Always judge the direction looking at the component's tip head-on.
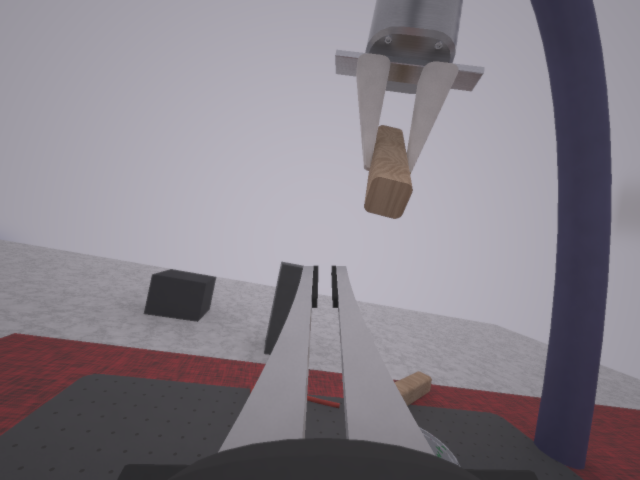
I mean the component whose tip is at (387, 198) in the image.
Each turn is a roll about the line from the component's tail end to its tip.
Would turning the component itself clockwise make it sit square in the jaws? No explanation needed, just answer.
No
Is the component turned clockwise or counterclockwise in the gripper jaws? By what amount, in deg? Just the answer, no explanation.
4.6 degrees clockwise
